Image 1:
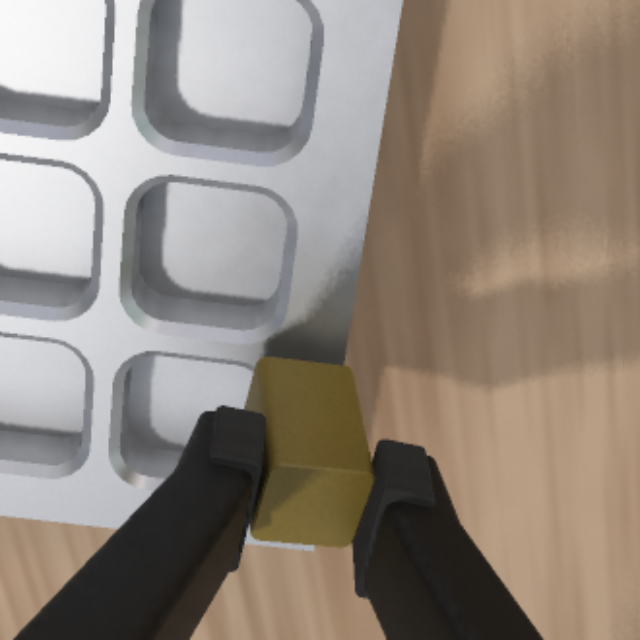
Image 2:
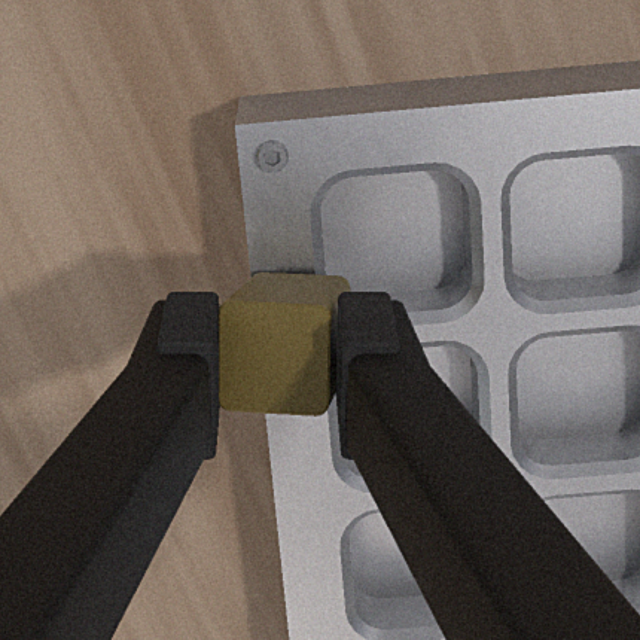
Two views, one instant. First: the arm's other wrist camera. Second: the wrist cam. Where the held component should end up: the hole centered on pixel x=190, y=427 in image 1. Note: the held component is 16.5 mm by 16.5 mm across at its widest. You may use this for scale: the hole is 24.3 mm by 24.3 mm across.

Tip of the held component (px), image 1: (296, 398)
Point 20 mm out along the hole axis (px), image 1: (178, 489)
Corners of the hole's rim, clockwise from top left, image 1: (124, 356), (268, 373), (252, 494), (116, 478)
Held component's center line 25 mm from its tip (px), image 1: (311, 504)
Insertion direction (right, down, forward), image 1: [0.01, -0.46, 0.89]
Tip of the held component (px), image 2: (299, 323)
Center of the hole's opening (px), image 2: (398, 247)
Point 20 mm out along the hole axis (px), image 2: (408, 290)
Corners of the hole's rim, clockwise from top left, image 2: (317, 183), (468, 169), (475, 310), (330, 322)
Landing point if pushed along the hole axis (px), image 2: (299, 314)
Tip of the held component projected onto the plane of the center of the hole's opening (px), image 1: (296, 387)

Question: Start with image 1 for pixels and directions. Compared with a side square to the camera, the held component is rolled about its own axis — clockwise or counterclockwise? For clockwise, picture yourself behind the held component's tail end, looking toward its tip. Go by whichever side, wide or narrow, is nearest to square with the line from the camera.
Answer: Clockwise

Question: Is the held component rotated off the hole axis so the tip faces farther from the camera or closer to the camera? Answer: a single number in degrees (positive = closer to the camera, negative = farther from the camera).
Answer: 11

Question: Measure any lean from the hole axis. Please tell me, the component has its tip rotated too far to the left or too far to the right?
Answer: Too far to the left.

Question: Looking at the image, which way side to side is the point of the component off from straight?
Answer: Left

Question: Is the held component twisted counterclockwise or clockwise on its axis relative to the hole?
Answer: Clockwise

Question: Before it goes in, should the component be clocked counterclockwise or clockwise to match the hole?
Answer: counterclockwise

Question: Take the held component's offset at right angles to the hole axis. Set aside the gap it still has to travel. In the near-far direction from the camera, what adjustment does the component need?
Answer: Move it farther from the camera.

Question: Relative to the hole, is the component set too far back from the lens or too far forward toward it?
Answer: Too far forward toward the lens, 10.2 mm.
